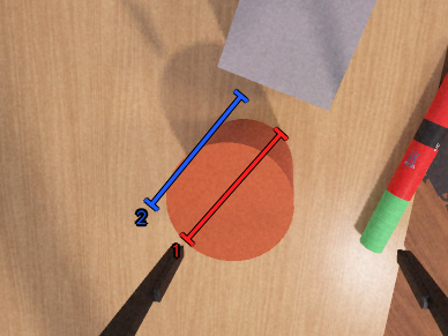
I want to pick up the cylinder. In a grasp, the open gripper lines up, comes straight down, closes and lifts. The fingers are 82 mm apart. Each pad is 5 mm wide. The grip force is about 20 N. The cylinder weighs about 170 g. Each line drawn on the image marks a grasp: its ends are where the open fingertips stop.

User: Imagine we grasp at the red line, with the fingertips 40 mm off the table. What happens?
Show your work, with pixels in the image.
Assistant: Open fingertips: (187, 239) and (280, 133)
Way in: clear.
The fingers overlap it by 20 mm from their tips.
Width at the pads: 62 mm
Once gripped, the pads press on it head-on.
Weight: about 170 g
Center of mass: (238, 182), 2 mm horizontally from the middle of where it's gripped
The pads can hold that.
Answer: It's held firmly, and lifts cleanly.
